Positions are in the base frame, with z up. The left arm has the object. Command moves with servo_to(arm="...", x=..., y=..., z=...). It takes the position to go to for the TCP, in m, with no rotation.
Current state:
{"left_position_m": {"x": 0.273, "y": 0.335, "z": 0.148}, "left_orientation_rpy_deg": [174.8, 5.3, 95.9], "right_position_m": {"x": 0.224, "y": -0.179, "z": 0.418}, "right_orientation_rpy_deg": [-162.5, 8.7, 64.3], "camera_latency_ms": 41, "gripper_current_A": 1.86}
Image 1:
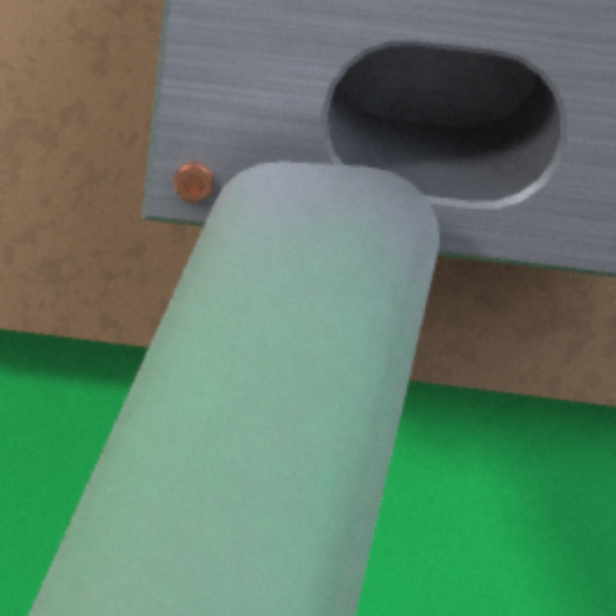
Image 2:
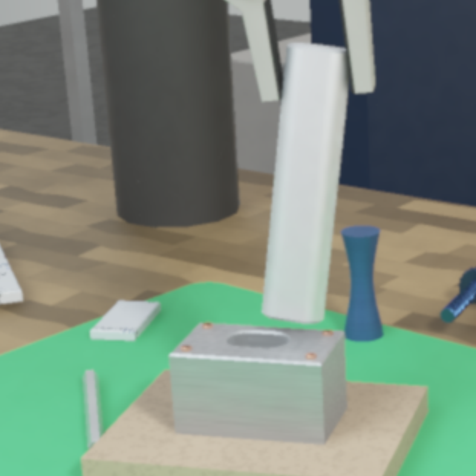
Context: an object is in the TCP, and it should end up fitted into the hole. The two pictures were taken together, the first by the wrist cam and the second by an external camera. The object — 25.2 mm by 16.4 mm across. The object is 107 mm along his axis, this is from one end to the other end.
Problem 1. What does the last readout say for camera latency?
41 ms

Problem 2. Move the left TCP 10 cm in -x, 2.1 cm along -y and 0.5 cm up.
servo_to(arm="left", x=0.173, y=0.314, z=0.153)
